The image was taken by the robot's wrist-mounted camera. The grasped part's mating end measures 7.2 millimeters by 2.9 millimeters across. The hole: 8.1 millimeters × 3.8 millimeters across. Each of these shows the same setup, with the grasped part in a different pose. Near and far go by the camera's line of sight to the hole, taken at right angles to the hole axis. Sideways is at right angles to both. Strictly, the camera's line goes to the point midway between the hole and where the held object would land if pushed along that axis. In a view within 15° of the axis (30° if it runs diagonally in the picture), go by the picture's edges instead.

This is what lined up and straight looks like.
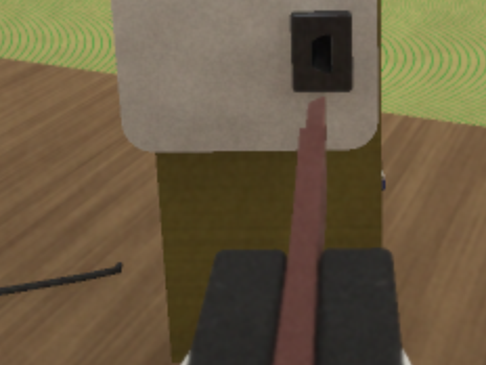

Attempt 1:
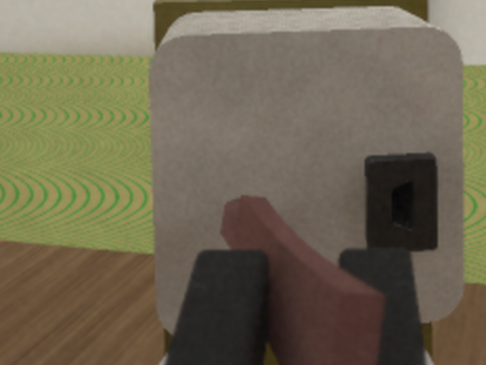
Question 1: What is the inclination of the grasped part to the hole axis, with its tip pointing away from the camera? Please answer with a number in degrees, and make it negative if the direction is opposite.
8
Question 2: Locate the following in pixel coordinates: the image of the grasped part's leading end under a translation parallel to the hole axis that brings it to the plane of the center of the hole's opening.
(231, 214)

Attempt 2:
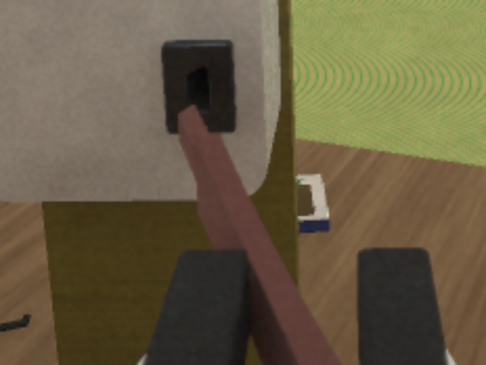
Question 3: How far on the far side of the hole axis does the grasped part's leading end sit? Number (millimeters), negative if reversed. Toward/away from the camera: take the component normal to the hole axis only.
1.9
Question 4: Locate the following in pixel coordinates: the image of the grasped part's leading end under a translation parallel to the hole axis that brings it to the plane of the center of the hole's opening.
(198, 101)

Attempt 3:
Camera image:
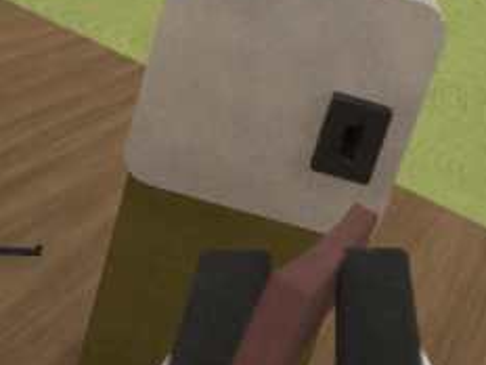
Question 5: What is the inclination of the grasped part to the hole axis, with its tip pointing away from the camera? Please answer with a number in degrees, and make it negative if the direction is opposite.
25
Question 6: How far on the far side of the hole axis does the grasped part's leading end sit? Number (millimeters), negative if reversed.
3.4
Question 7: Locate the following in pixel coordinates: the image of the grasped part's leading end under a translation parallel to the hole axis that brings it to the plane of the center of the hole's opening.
(359, 157)

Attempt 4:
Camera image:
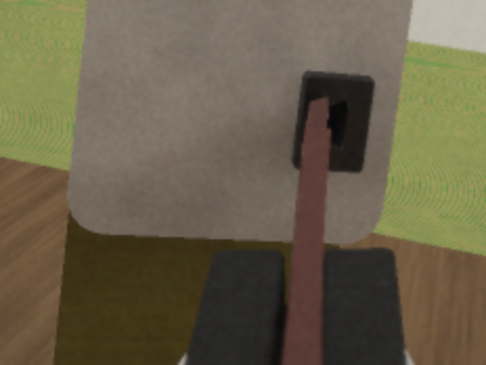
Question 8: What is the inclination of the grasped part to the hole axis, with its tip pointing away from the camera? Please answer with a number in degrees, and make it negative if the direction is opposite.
0
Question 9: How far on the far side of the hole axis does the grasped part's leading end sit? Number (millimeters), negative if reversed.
-3.7
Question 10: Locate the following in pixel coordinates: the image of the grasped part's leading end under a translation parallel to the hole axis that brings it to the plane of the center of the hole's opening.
(314, 112)

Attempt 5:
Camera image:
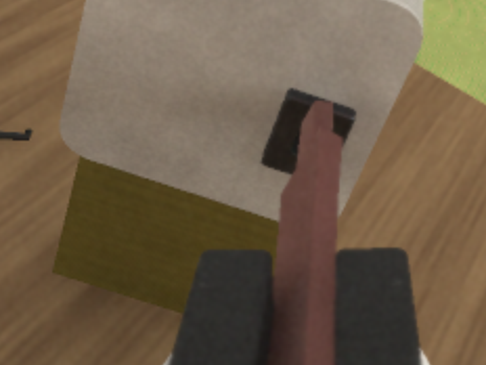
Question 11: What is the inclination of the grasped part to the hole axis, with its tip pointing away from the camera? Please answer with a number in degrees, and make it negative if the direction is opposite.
16
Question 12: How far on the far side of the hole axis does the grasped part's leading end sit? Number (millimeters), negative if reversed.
-7.3
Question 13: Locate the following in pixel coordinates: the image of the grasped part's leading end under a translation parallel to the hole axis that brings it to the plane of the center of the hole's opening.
(316, 110)
